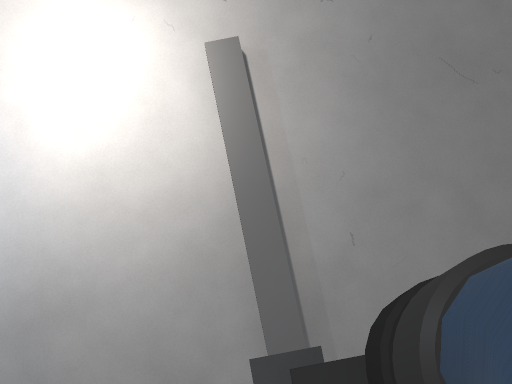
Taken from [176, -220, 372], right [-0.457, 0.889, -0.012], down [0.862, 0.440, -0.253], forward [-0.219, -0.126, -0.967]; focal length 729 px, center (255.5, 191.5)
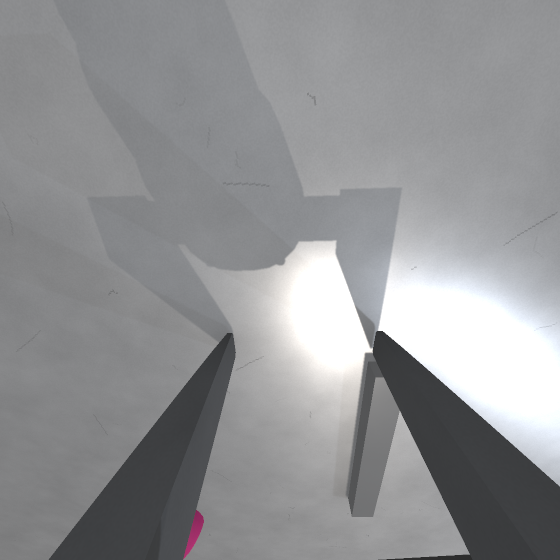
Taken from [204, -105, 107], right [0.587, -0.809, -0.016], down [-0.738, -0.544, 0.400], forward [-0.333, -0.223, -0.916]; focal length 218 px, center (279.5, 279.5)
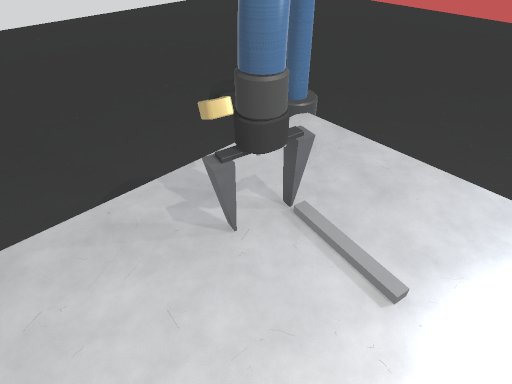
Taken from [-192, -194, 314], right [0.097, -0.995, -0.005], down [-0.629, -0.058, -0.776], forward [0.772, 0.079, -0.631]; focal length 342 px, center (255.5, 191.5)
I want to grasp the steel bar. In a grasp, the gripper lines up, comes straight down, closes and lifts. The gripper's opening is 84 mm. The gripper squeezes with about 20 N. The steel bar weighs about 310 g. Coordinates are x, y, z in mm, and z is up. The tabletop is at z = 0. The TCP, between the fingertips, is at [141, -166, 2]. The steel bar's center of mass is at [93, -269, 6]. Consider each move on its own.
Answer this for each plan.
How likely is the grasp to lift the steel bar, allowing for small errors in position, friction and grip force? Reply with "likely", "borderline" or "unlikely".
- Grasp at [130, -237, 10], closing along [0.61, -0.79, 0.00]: borderline
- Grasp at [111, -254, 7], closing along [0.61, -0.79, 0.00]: likely
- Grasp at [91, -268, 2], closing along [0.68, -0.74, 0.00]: likely
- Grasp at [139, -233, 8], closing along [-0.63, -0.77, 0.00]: unlikely
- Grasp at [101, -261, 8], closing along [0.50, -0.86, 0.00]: likely
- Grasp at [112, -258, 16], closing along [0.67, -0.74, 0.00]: unlikely
